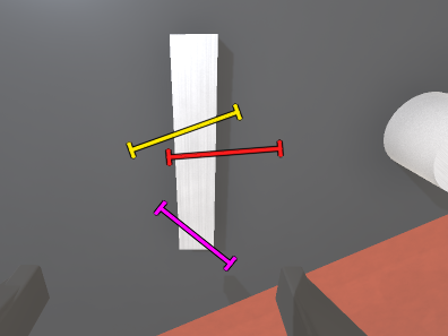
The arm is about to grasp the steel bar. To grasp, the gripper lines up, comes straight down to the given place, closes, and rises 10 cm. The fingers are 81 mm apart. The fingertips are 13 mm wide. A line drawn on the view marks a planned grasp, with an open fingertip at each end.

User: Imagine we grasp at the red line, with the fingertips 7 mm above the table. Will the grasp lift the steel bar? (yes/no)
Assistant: yes
